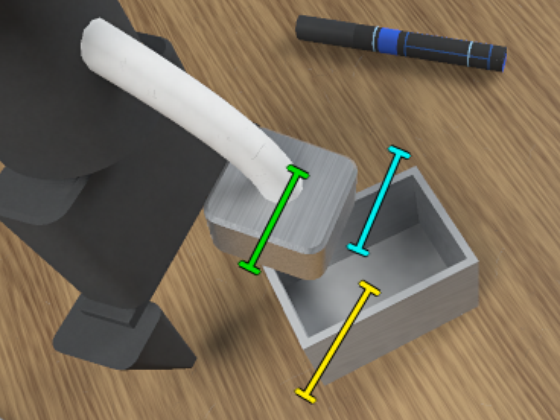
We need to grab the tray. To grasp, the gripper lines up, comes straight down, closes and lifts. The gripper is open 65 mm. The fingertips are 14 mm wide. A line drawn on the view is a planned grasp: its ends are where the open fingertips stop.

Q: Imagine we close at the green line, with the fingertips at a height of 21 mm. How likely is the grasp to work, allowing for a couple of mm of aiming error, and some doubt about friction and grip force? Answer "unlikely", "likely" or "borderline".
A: unlikely
